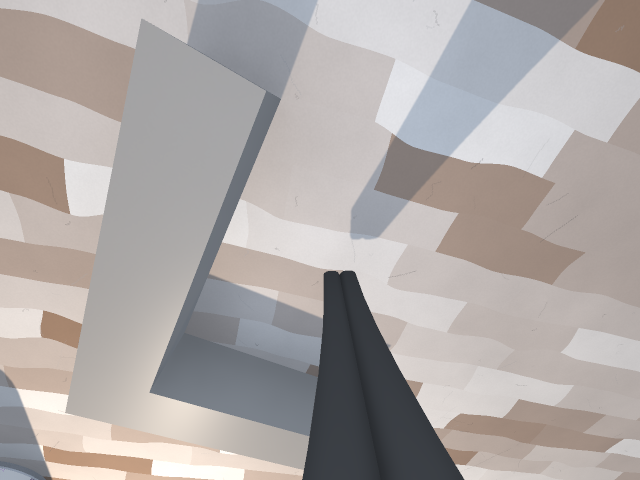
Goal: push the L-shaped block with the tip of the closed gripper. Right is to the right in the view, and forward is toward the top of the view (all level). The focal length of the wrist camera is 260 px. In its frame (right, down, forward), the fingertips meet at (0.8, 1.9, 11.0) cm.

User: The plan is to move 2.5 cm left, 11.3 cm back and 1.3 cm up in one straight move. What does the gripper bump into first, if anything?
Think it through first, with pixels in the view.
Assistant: Path of the gripper's tip: (338, 284) to (289, 464)
Height above the table: 1.6 cm to 2.9 cm
After 6.9 cm, a finger hits the L-shaped block at (294, 433).
Answer: The L-shaped block
